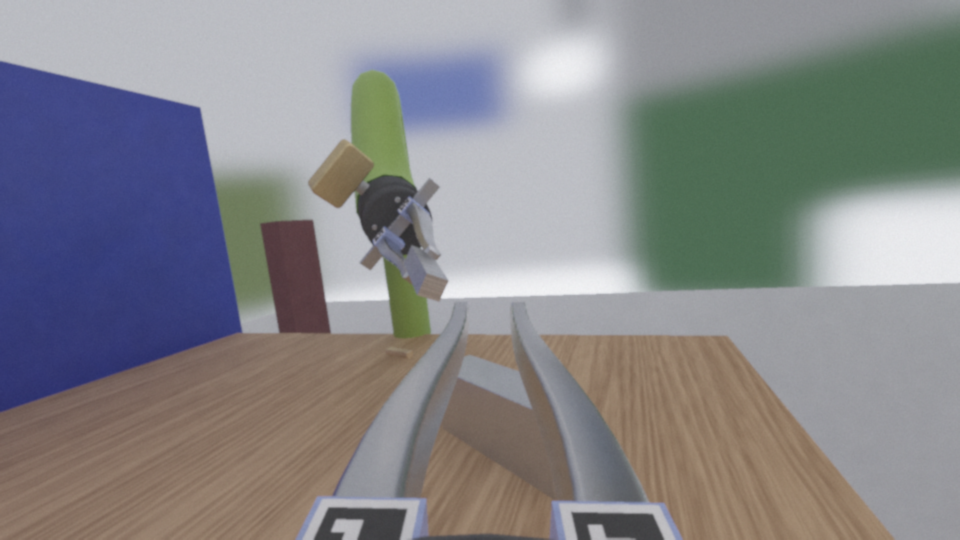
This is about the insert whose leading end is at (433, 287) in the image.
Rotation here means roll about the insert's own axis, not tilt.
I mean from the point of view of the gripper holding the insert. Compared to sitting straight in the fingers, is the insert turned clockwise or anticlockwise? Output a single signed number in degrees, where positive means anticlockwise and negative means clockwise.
-17
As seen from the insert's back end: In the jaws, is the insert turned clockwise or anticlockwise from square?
Clockwise
